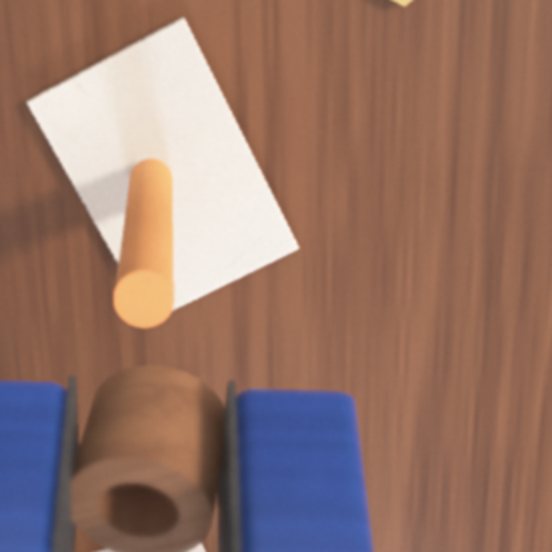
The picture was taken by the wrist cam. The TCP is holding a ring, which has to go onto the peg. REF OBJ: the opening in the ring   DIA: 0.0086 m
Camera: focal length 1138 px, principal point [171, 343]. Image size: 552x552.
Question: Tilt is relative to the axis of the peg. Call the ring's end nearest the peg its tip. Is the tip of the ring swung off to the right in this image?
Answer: Yes.

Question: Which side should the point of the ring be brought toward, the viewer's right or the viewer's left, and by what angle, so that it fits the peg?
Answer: The viewer's left, 8°

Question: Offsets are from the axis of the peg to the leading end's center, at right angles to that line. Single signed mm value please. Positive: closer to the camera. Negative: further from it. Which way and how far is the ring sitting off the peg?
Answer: -6.2

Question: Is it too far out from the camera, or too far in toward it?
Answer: Too far out from the camera, 6.2 mm.

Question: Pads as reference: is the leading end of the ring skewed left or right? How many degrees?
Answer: Right, 8 degrees

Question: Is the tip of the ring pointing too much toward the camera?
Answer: Yes

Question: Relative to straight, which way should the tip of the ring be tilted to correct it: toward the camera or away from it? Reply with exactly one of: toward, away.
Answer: away
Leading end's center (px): [160, 415]
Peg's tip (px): [144, 299]
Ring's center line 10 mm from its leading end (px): [145, 479]
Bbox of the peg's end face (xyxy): [114, 270, 174, 327]
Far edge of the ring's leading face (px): [161, 462]
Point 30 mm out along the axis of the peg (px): [138, 397]
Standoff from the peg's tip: 21.3 mm
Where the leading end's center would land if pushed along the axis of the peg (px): [161, 344]
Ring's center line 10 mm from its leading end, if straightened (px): [159, 456]
